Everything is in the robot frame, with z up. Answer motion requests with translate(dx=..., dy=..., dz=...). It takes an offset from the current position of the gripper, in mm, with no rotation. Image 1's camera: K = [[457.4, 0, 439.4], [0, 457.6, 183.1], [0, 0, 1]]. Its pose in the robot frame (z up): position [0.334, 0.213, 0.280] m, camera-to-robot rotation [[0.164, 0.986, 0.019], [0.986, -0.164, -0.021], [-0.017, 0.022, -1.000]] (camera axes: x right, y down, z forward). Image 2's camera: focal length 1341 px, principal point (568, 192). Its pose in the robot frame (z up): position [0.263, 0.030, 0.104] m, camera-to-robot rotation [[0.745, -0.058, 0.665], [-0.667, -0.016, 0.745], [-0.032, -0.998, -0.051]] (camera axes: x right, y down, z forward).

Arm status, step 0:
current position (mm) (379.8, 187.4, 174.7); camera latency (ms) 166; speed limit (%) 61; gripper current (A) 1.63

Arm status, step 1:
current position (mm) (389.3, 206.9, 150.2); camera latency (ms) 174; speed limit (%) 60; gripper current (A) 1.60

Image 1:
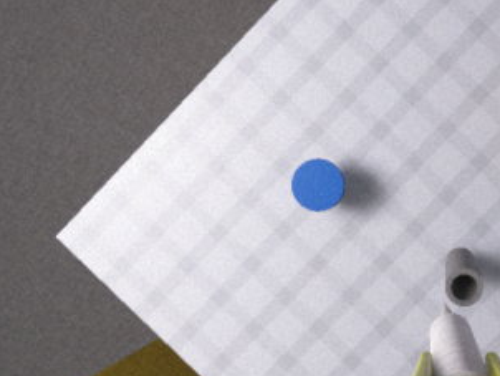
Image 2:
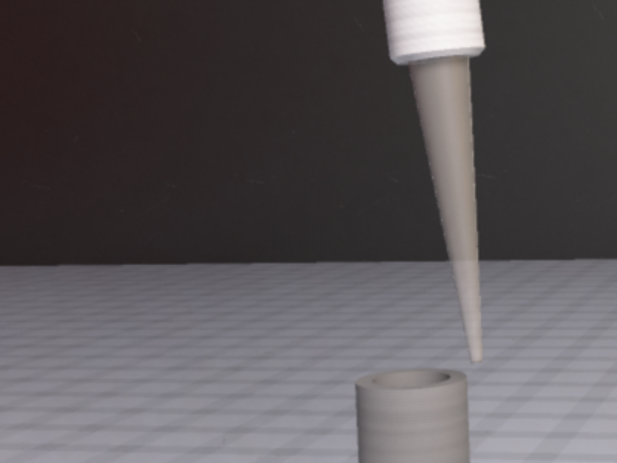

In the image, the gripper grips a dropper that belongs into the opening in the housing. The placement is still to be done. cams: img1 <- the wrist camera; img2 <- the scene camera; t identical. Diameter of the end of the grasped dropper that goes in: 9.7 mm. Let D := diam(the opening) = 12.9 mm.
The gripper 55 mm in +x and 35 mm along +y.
translate(dx=55.0, dy=35.0, dz=0.0)

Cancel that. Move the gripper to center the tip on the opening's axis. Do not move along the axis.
translate(dx=-5.7, dy=10.4, dz=0.0)
